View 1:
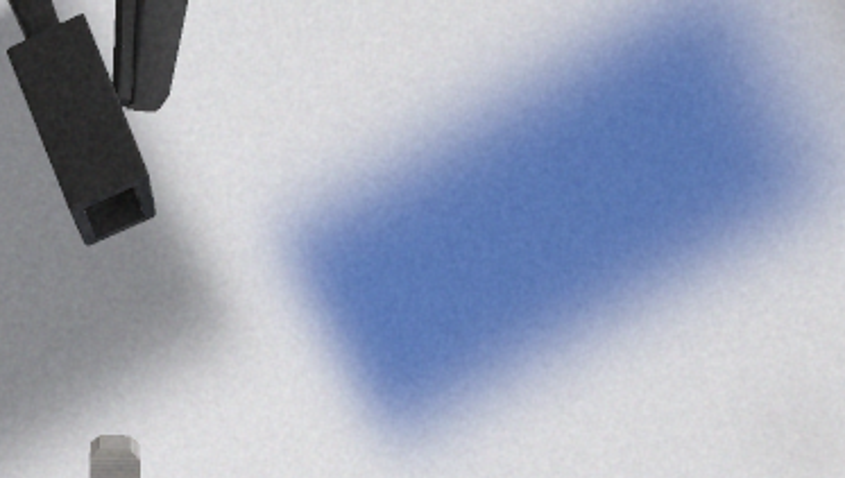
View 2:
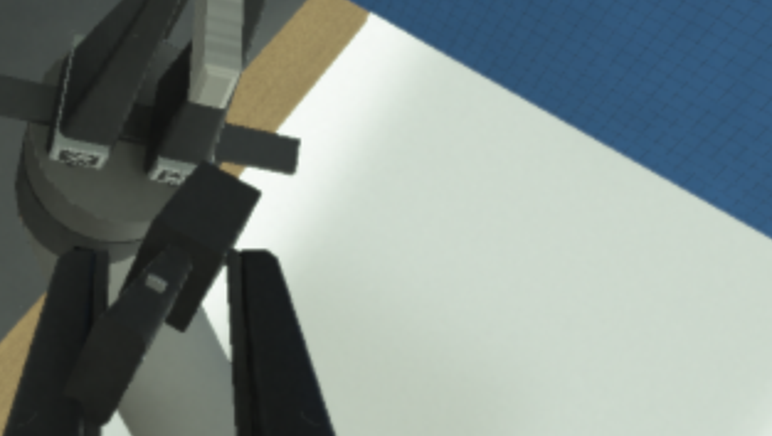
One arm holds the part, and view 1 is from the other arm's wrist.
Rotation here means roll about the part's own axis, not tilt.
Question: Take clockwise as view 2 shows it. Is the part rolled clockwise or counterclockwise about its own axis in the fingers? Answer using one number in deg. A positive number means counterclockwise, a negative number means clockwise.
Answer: -23

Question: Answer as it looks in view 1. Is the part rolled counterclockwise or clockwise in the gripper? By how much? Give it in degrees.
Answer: 23 degrees counterclockwise

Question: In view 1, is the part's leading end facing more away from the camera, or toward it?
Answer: toward

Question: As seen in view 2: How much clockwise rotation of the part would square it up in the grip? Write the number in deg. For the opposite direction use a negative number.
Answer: -23
